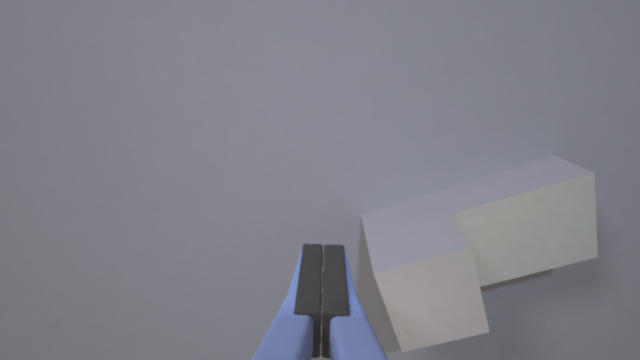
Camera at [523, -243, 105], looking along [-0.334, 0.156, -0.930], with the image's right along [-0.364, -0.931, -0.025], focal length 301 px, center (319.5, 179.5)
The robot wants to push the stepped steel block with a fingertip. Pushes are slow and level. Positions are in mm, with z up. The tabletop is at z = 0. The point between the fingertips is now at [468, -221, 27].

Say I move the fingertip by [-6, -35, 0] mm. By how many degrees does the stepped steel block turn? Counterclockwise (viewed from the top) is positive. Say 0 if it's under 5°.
-19
